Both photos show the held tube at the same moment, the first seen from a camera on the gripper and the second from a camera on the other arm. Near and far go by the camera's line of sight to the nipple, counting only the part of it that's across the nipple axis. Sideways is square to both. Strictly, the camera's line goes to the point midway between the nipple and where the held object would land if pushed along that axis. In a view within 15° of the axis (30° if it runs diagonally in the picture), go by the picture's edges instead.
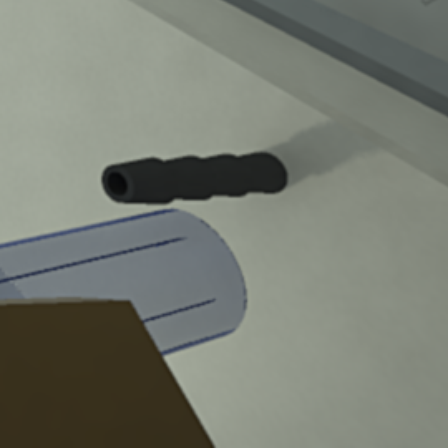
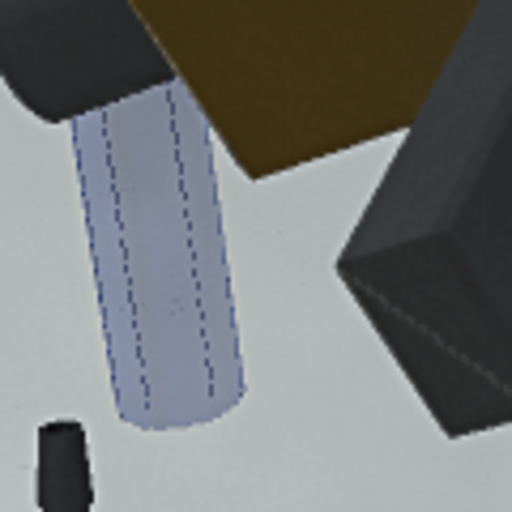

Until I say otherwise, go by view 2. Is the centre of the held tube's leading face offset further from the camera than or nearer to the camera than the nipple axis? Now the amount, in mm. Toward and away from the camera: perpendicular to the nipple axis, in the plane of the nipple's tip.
nearer, 4.1 mm
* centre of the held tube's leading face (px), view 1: [191, 270]
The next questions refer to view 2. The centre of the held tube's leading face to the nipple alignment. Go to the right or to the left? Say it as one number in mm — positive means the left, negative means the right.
8.4
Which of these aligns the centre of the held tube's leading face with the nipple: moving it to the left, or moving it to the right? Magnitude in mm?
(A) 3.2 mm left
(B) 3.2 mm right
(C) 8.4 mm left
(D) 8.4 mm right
C
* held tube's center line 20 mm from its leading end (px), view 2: [141, 143]
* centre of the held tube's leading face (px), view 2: [180, 401]
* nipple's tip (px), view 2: [60, 428]
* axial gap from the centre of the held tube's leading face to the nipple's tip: 2.8 mm
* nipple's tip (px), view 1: [117, 183]
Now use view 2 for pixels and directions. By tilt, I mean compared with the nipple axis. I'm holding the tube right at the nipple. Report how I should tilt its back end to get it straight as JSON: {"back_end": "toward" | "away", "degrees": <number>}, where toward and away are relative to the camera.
{"back_end": "away", "degrees": 6}
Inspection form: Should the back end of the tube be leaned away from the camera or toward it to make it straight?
The back end should be leaned 6° away from the camera.
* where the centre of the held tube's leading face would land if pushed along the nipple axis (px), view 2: [182, 438]
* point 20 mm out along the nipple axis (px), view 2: [44, 164]
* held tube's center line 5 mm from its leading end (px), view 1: [146, 282]
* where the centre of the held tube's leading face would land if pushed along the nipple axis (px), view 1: [213, 266]
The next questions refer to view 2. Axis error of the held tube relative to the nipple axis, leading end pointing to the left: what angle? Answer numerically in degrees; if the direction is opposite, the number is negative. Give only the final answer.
-5
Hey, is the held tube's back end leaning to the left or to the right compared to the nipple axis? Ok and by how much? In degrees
left, 5 degrees
